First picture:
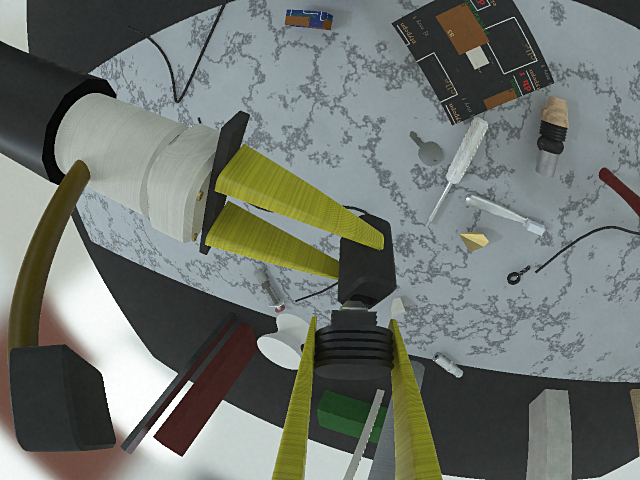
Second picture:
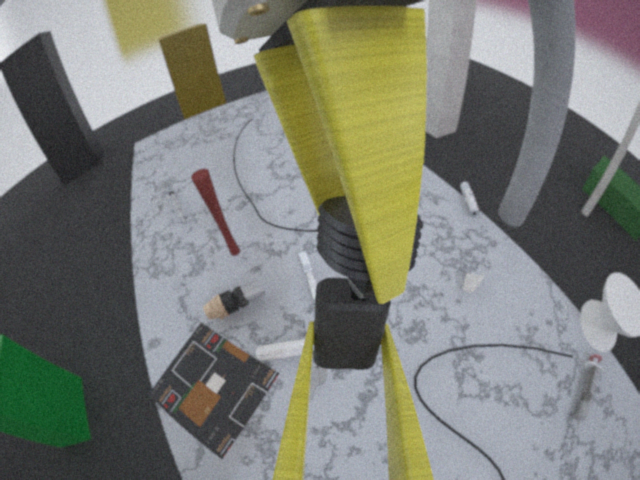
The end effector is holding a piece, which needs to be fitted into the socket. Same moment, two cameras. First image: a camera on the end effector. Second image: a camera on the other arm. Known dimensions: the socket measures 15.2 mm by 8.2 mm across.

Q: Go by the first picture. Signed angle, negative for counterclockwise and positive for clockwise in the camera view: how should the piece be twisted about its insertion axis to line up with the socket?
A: 24°
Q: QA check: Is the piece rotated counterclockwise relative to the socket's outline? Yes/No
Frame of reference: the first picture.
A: Yes
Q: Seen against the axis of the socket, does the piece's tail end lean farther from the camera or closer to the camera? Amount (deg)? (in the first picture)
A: farther, 1°
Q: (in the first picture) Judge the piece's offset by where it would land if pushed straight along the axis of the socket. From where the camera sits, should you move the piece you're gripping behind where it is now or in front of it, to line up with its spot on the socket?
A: Behind
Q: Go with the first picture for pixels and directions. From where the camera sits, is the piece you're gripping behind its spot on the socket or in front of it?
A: In front
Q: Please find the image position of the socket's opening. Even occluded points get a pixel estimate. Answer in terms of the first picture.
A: (363, 299)
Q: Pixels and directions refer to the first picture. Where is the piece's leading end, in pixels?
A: (353, 302)
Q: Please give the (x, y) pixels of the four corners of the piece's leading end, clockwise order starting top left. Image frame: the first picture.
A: (346, 300), (361, 301), (360, 304), (345, 304)
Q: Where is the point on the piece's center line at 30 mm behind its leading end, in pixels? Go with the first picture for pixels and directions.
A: (353, 356)
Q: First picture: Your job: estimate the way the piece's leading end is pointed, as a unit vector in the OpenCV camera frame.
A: [0.06, -0.77, 0.63]
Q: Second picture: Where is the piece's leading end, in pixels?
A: (359, 292)
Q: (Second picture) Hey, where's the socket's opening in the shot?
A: (359, 290)
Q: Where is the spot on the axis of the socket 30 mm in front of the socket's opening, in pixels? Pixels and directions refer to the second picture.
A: (366, 232)
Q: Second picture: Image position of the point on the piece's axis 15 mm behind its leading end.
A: (364, 263)
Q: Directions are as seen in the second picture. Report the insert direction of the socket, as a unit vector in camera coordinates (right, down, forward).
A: [-0.04, 0.88, 0.47]
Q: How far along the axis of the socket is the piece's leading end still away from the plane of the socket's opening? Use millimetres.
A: 4.1 mm
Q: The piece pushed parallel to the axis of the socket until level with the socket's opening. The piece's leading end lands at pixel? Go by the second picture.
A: (358, 299)
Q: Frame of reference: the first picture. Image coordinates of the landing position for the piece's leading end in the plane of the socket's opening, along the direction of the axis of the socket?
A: (353, 296)
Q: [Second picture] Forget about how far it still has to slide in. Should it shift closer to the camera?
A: No
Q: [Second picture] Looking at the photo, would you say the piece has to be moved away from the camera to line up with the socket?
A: Yes
